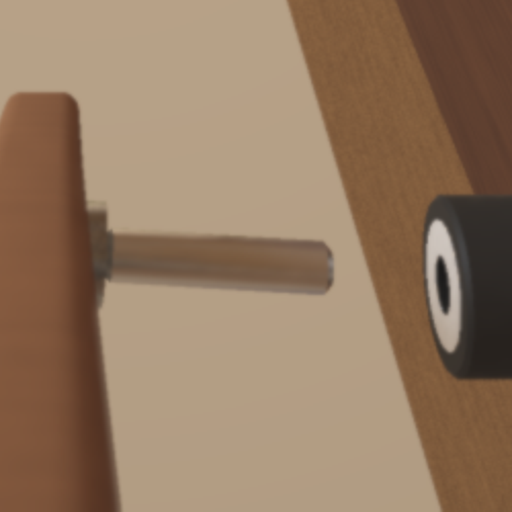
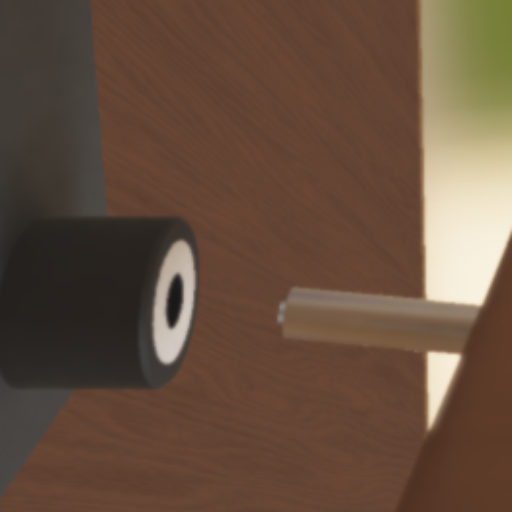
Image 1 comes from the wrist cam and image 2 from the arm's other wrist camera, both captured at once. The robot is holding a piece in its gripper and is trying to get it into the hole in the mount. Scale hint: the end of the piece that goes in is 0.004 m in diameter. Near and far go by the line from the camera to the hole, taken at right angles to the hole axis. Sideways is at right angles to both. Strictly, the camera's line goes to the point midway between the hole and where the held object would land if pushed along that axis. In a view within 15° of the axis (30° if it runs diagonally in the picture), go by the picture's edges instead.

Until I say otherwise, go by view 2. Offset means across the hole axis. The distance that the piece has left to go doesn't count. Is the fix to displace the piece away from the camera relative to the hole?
No

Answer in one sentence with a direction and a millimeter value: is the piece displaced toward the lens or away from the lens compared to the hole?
It is displaced 0.8 mm away from the lens.

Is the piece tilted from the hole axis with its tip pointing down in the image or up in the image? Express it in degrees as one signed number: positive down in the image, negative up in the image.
-4.9

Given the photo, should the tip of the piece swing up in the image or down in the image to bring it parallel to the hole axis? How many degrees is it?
down, 4.9°

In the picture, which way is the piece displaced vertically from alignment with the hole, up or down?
Down

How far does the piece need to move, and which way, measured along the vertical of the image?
0.8 mm toward the top
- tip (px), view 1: (329, 268)
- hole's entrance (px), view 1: (443, 284)
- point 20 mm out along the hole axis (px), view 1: (189, 284)
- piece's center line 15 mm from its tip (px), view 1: (141, 256)
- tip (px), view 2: (282, 312)
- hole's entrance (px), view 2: (174, 300)
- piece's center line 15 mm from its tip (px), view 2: (462, 328)
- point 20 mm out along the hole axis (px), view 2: (416, 301)
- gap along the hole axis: 8.8 mm
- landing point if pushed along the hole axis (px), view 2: (176, 311)
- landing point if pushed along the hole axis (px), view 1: (441, 268)

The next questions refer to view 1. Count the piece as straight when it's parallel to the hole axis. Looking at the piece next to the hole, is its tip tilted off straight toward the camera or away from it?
Its tip is tilted off away from the camera.
